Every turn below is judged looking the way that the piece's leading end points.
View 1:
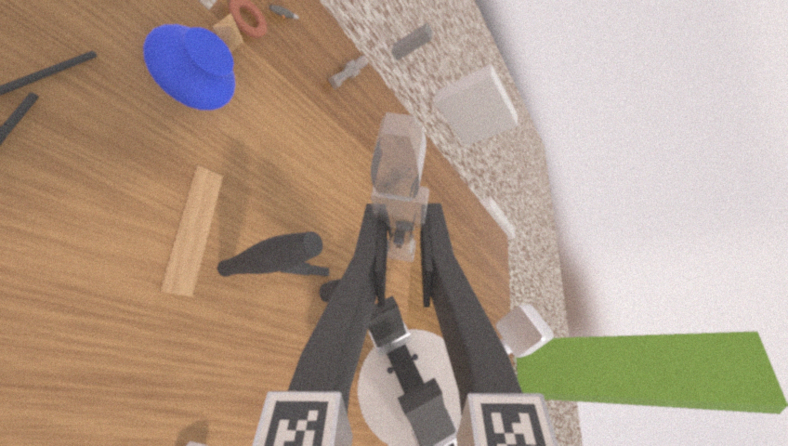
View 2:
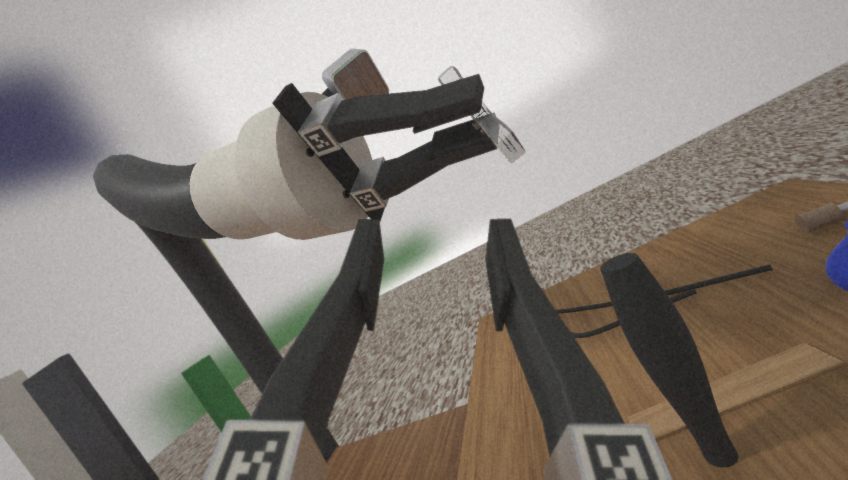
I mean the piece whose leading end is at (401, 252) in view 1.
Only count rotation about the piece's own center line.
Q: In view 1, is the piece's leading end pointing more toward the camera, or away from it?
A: away
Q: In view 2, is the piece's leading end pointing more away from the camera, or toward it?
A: toward
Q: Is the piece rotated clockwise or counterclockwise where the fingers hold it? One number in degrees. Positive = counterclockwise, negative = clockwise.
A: -10
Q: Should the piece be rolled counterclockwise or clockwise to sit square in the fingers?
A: counterclockwise
